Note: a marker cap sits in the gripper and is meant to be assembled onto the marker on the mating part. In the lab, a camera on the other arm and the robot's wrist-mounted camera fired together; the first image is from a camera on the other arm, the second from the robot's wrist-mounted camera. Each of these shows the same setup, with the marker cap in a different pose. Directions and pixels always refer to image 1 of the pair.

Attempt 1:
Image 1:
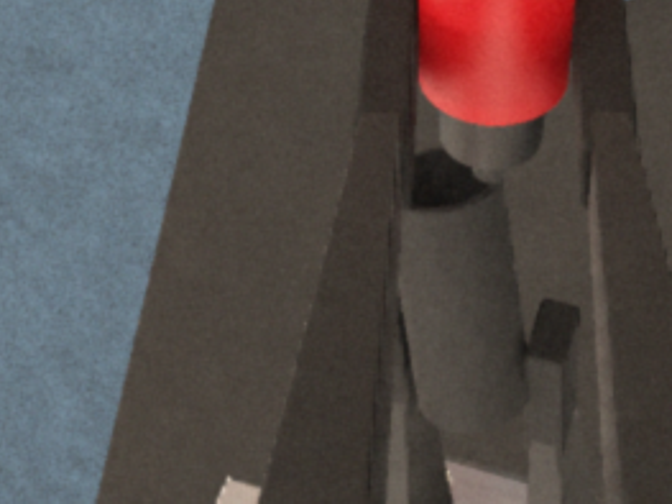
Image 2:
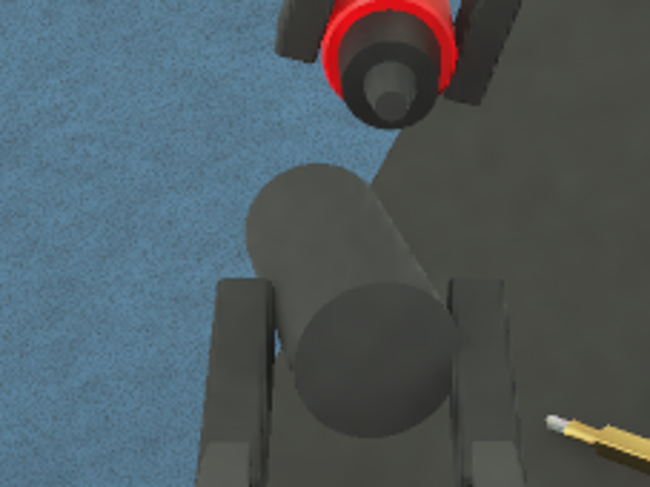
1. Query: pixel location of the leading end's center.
(442, 177)
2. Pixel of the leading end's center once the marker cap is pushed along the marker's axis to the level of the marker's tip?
(443, 104)
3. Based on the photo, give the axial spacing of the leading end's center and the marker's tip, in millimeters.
13.8

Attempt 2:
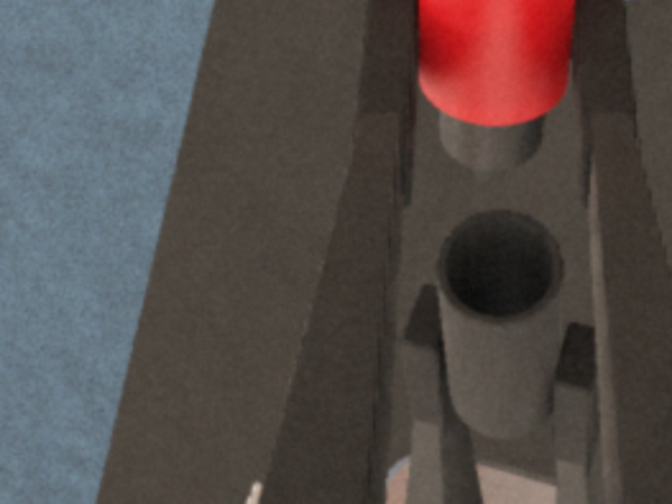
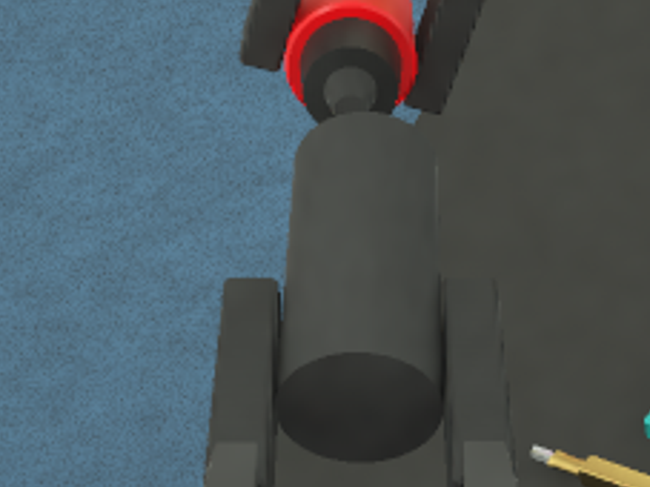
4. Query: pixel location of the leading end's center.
(499, 265)
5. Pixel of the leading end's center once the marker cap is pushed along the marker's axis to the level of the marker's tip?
(504, 174)
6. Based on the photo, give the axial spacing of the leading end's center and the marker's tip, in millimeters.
17.1

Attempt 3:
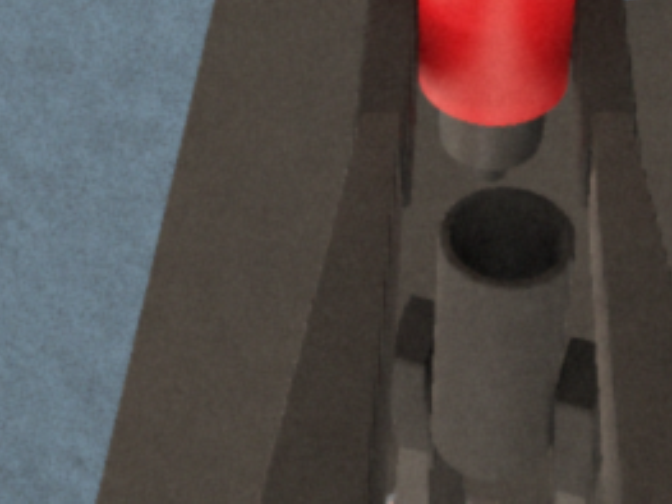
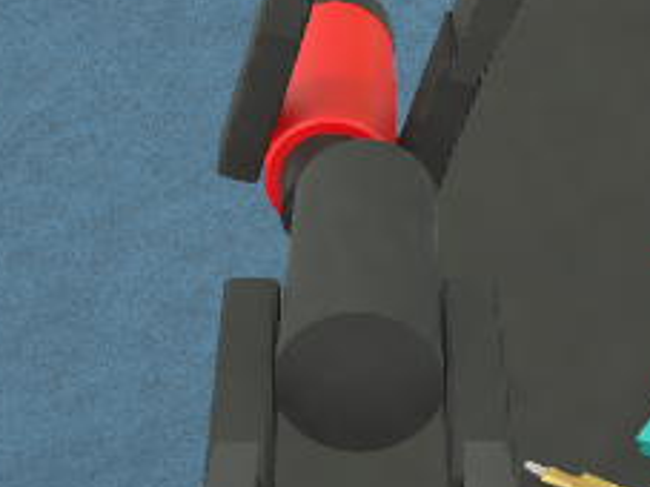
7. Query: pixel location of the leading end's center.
(507, 235)
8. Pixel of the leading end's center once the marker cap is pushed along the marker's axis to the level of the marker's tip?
(508, 217)
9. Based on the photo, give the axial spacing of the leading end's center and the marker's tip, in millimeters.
3.2

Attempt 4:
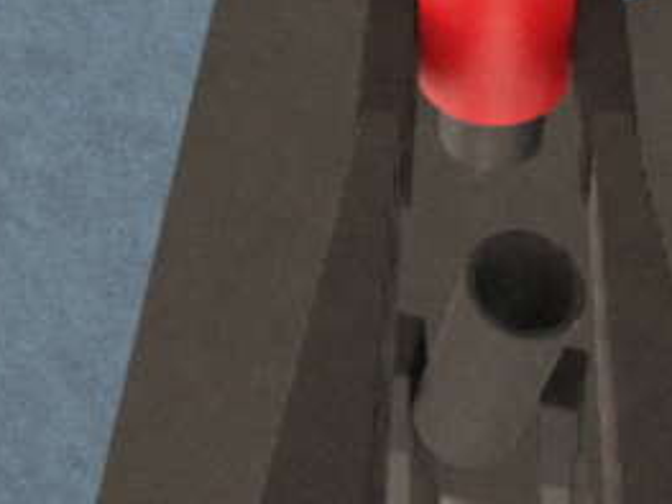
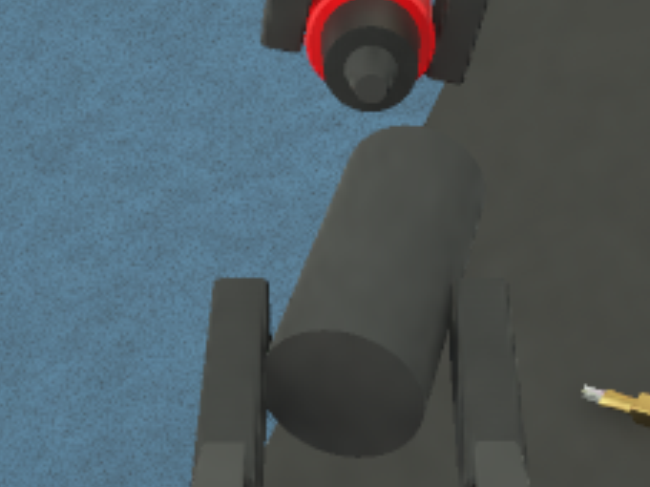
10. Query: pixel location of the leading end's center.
(526, 282)
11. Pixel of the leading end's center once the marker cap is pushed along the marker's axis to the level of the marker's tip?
(533, 165)
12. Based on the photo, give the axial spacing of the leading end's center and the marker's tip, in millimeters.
22.5

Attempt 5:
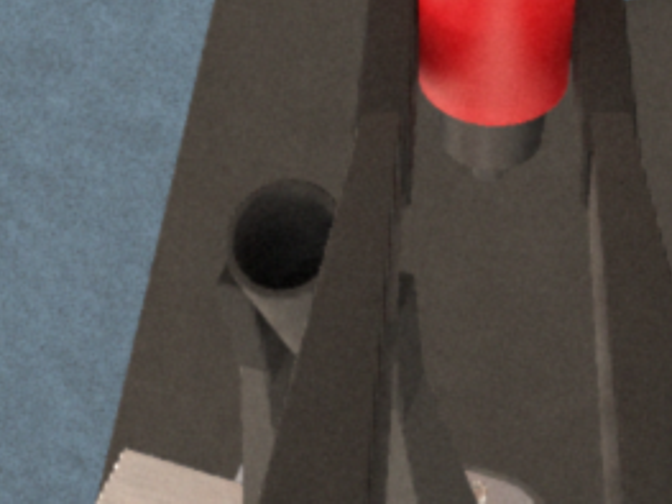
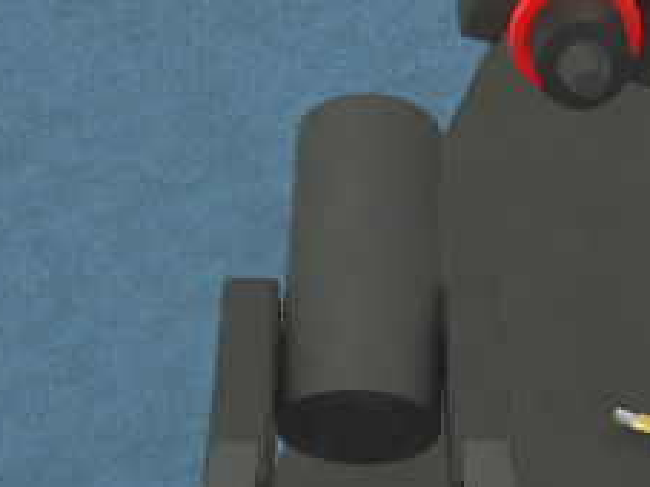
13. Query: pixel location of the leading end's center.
(284, 237)
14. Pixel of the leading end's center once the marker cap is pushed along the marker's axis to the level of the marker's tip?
(277, 132)
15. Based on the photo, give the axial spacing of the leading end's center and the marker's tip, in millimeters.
20.1
